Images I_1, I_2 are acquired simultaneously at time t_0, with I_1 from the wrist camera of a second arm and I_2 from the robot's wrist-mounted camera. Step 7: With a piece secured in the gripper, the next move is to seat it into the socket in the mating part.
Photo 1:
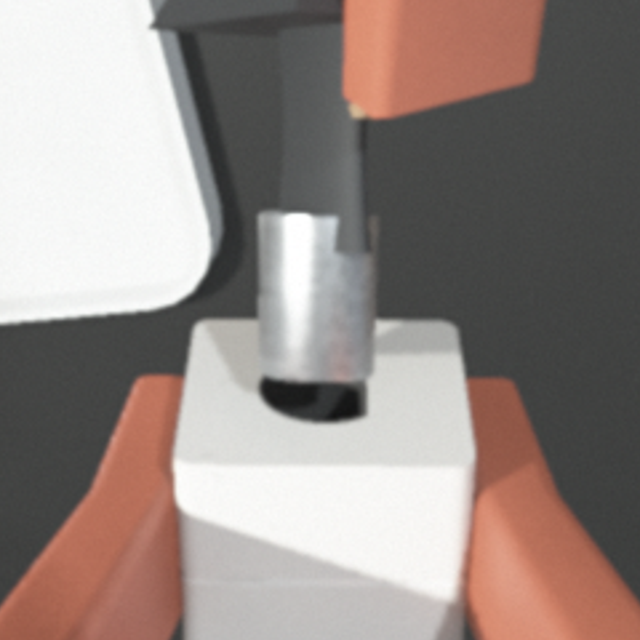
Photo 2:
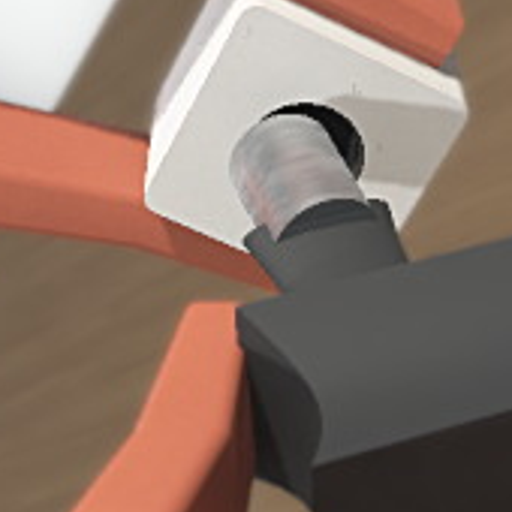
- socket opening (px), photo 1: [325, 387]
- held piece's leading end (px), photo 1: [318, 372]
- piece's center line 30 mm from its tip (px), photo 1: [326, 37]
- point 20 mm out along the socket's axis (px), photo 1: [326, 193]
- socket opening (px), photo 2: [304, 157]
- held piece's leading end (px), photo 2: [278, 155]
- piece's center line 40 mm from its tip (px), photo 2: [428, 424]
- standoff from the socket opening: 3.7 mm
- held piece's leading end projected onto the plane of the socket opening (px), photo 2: [278, 139]
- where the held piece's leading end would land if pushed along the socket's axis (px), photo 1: [318, 407]

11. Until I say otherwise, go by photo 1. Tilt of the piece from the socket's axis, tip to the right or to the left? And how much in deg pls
left, 1 degree

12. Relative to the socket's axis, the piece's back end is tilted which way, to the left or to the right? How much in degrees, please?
right, 1 degree

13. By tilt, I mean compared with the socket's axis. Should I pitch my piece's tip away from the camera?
Yes.

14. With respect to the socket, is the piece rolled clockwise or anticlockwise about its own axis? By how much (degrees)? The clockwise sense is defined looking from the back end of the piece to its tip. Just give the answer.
anticlockwise, 30 degrees

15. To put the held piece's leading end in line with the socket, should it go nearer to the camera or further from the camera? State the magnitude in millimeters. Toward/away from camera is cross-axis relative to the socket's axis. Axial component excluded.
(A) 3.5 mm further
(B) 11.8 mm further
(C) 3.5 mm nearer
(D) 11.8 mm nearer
A

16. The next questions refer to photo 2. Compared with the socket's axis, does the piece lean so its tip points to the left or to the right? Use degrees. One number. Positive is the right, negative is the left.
-19

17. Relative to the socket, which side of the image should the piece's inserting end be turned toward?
Right

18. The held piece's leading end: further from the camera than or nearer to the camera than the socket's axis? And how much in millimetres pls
nearer, 2.2 mm
